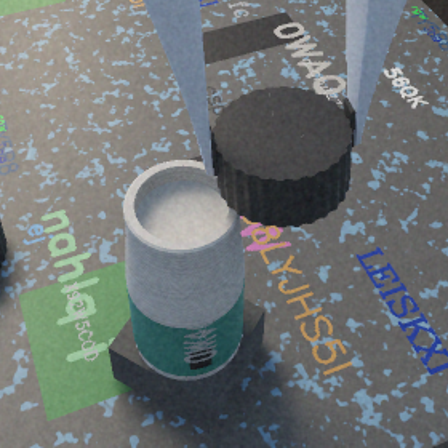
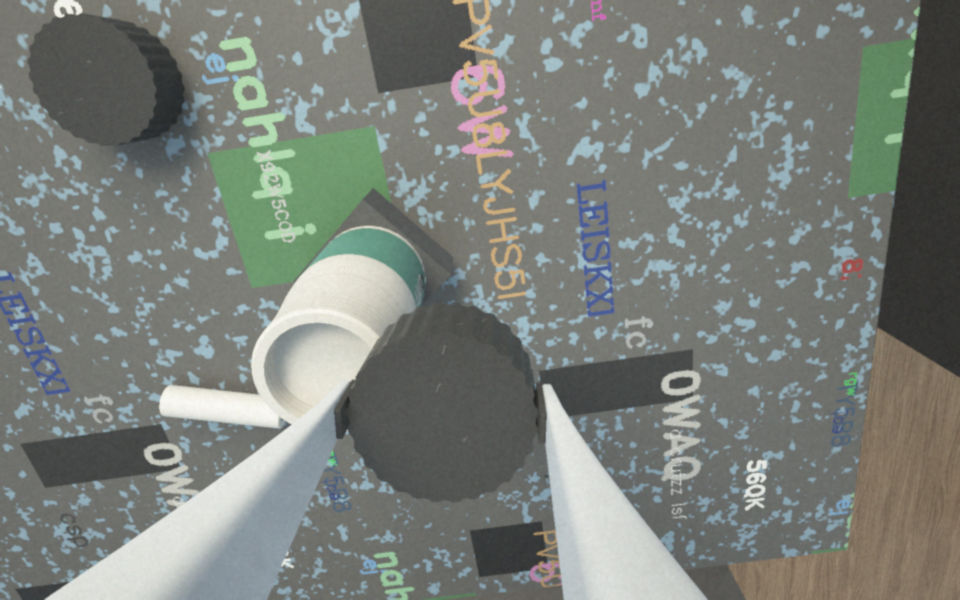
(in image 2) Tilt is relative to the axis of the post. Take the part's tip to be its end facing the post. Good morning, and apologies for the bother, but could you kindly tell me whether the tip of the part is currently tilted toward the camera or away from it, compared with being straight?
Away
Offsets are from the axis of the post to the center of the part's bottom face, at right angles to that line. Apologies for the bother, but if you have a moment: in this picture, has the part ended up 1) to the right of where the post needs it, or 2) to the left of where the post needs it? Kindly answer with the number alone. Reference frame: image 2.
1
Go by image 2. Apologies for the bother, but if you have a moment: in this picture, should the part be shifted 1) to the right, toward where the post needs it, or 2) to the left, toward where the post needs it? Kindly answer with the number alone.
2
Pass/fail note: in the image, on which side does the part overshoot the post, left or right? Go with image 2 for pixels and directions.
Right
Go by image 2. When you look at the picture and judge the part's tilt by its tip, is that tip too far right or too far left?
The tip is too far right.
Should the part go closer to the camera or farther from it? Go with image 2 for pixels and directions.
Farther
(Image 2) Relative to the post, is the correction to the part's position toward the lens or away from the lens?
Away from the lens
